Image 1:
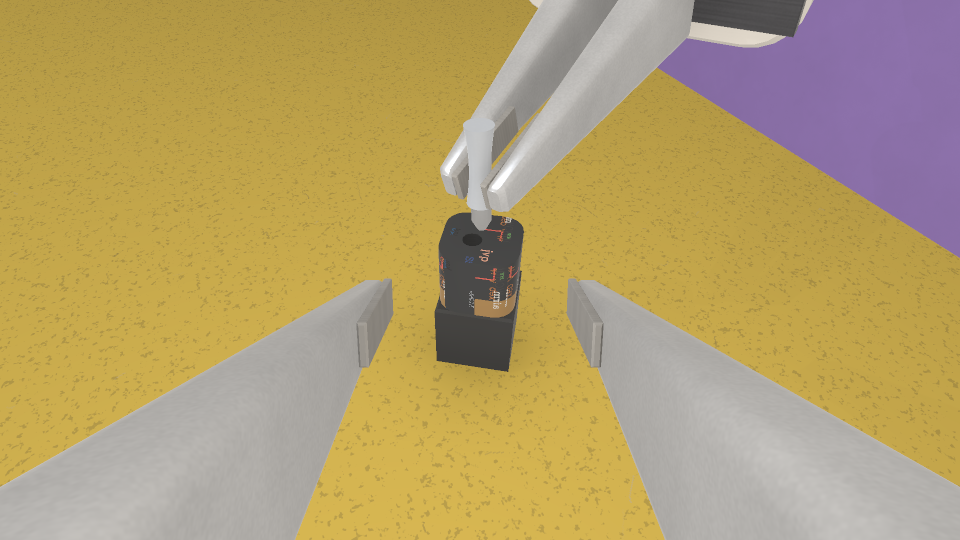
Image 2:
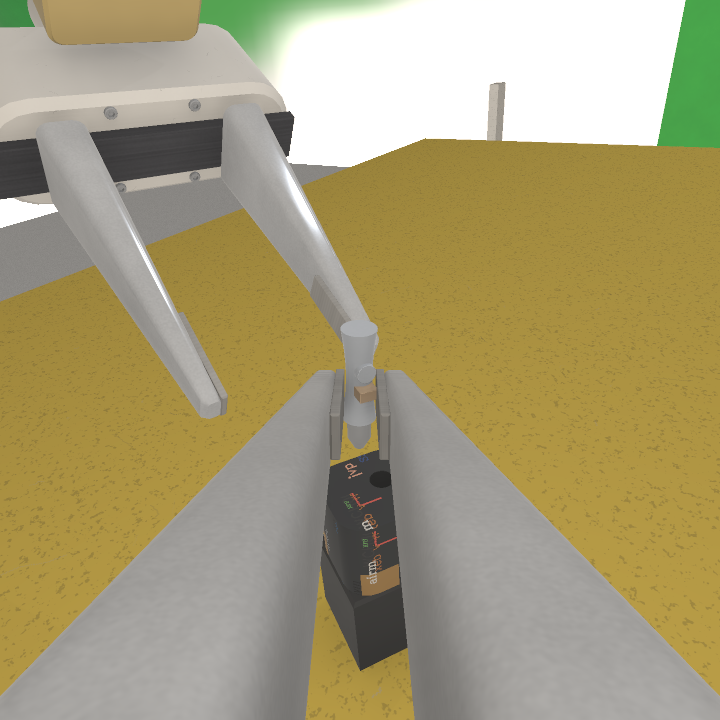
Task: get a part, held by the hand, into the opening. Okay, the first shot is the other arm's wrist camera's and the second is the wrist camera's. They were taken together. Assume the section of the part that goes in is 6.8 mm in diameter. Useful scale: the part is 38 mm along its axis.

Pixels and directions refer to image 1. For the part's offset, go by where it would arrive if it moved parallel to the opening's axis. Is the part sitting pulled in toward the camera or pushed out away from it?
Pulled in toward the camera, 6.0 mm.
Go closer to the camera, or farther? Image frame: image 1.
Farther.
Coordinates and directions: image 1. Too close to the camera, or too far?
Too close.
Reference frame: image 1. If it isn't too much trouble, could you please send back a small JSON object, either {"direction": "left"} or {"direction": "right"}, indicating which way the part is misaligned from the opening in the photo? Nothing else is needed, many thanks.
{"direction": "right"}
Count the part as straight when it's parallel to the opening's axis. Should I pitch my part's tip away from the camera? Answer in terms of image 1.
Yes.
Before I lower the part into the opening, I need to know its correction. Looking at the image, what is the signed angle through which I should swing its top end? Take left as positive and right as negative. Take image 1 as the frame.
-3°
